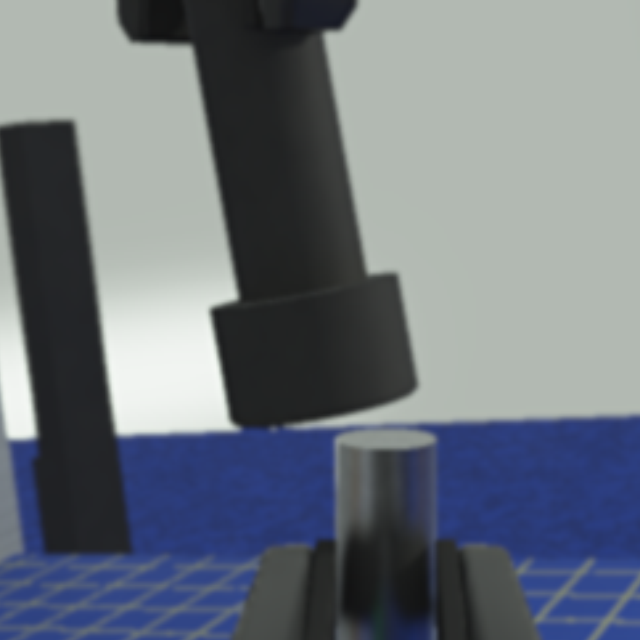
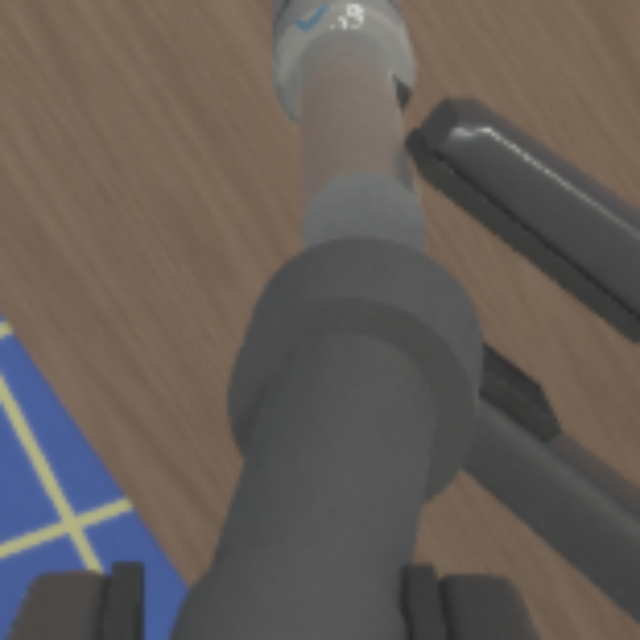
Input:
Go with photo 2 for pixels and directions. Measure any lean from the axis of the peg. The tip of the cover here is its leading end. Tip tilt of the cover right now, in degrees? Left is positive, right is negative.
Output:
-9.0°
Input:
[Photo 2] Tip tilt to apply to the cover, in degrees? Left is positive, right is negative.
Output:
+9.0°
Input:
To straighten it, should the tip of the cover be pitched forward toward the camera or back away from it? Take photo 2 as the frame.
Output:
The tip should be pitched back away from the camera.
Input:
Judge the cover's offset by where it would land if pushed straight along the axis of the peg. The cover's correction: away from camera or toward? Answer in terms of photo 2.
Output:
Toward the camera.
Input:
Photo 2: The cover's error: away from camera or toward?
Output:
Away from the camera.
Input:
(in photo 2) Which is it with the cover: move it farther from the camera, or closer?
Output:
Move it closer to the camera, 6 mm.
